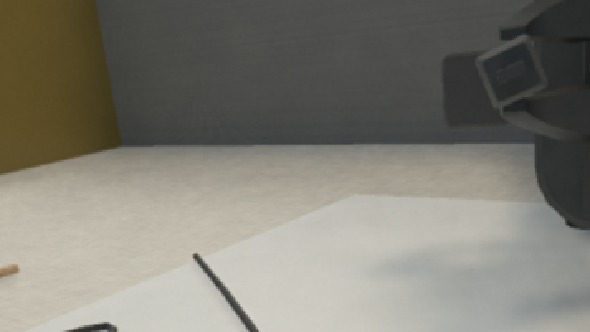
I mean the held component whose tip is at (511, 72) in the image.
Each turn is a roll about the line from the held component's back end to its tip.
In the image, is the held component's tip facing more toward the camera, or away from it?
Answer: Toward

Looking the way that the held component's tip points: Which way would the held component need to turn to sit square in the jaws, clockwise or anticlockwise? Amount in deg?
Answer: 21° anticlockwise

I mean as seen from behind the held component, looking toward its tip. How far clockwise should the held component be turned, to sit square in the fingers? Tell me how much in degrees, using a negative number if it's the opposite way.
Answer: -21

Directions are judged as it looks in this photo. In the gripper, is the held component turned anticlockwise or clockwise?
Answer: Anticlockwise
